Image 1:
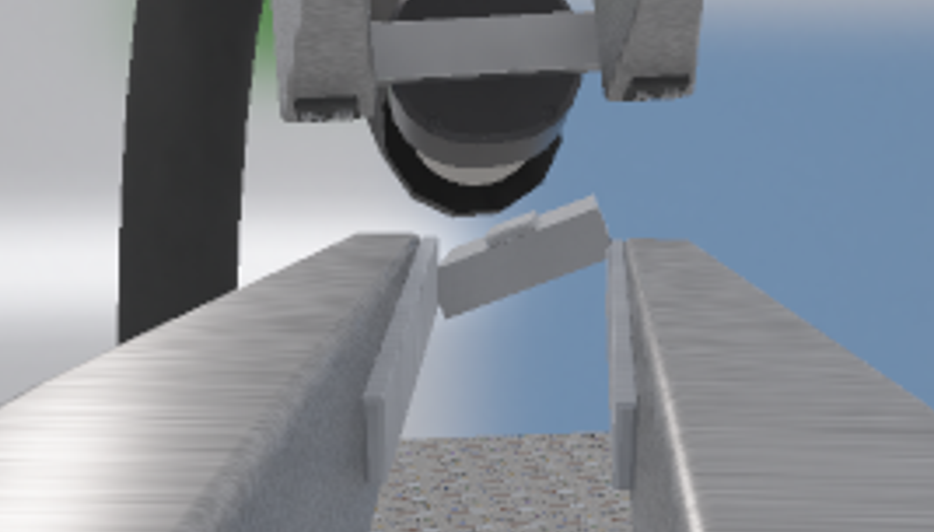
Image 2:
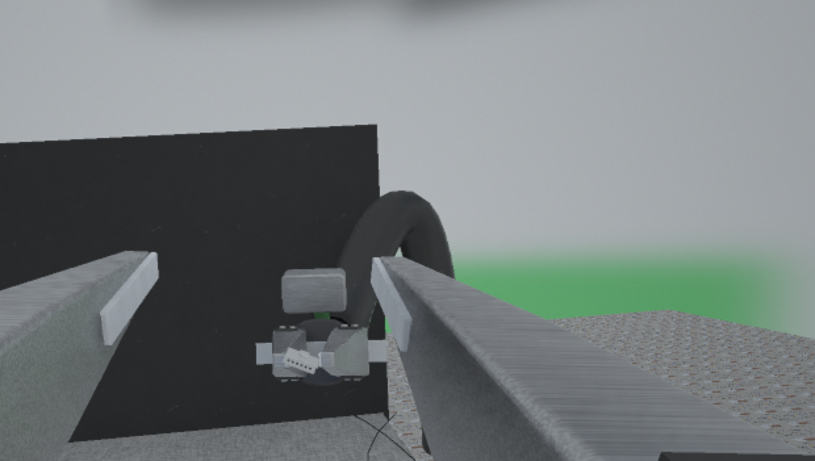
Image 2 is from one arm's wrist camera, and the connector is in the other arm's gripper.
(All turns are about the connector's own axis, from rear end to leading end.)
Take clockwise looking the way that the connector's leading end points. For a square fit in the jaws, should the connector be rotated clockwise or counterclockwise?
Clockwise
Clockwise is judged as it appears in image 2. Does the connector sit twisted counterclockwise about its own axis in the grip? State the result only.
No
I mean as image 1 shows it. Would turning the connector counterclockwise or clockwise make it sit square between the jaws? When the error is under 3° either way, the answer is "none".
Clockwise
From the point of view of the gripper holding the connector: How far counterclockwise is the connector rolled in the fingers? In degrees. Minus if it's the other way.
22
